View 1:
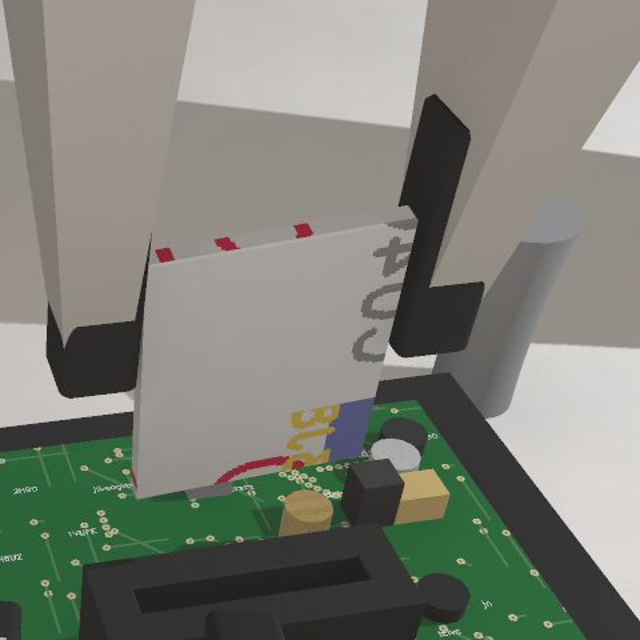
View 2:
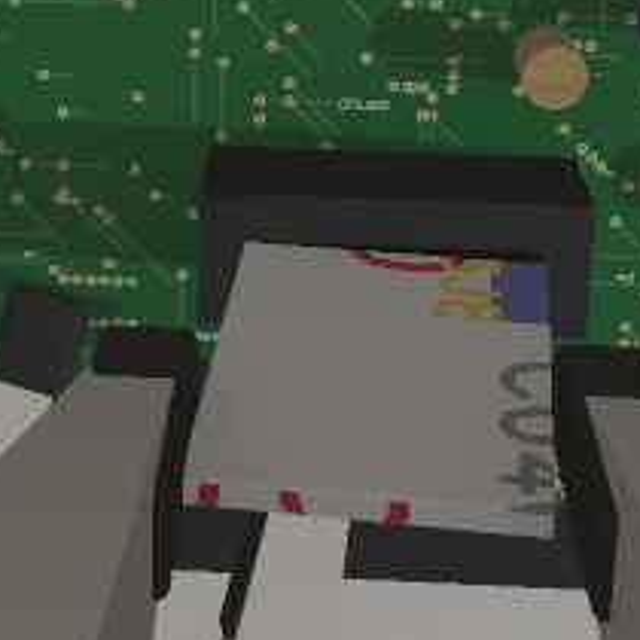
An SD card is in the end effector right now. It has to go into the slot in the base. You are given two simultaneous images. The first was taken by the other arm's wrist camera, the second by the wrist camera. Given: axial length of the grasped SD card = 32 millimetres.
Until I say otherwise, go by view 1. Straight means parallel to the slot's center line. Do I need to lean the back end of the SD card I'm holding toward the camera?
No.
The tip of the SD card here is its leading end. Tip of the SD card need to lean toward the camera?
Yes
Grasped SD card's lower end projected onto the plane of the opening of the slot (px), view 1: (232, 552)
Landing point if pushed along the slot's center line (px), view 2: (389, 213)
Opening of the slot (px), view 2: (393, 266)
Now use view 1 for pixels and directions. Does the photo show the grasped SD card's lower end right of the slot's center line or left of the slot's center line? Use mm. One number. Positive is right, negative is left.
-3
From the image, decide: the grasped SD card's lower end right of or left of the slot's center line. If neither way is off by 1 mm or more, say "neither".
Left
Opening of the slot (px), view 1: (252, 583)
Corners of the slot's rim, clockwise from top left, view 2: (248, 241), (541, 253), (538, 291), (247, 279)
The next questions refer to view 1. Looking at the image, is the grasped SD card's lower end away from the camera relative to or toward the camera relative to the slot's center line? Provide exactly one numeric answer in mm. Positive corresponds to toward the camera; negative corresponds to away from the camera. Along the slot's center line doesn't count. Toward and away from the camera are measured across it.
-4
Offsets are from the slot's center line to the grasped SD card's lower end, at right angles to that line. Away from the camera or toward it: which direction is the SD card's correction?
Toward the camera.
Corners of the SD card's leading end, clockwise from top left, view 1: (131, 484), (352, 442), (360, 457), (136, 500)
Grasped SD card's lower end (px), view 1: (246, 471)
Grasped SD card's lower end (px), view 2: (394, 263)
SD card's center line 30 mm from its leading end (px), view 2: (366, 490)
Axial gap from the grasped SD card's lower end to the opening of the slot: 12 mm
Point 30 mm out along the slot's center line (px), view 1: (293, 358)
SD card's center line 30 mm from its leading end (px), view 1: (276, 252)
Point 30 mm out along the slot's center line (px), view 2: (407, 419)
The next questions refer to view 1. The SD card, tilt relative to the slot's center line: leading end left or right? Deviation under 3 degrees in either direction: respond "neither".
neither
